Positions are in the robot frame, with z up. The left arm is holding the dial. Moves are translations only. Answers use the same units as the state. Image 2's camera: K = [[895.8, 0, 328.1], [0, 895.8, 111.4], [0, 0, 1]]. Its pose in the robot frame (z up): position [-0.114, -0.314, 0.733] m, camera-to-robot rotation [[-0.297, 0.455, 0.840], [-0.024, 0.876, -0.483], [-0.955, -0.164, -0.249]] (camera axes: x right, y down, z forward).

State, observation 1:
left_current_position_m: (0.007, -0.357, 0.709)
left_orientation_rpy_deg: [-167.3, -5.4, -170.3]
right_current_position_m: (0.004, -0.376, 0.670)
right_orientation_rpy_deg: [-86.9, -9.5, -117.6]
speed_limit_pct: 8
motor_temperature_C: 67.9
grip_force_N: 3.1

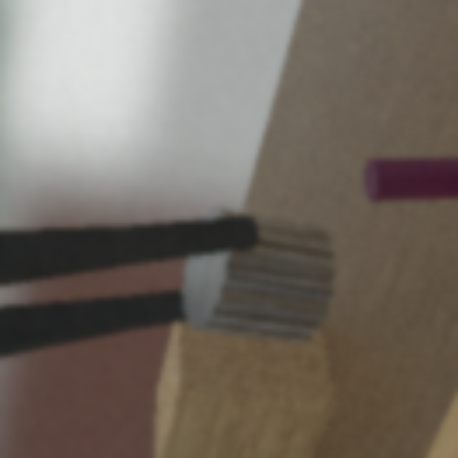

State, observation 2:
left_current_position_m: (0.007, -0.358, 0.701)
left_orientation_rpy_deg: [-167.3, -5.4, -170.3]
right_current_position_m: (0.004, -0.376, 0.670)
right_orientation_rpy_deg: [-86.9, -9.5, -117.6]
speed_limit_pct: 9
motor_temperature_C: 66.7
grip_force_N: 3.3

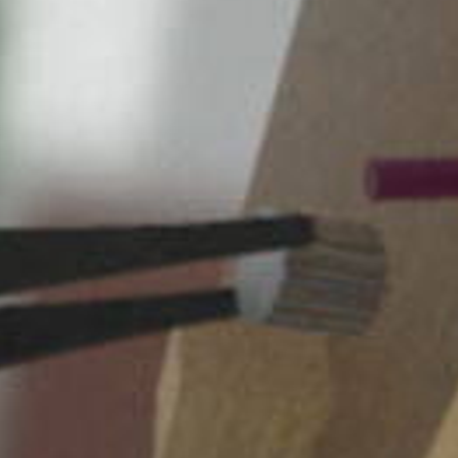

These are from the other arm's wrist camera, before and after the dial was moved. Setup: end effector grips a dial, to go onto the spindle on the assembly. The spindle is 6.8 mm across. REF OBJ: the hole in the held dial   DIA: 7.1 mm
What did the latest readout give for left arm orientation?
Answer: [-167.3, -5.4, -170.3]
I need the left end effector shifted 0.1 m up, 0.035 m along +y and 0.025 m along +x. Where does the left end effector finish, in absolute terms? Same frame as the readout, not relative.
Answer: (0.032, -0.323, 0.801)
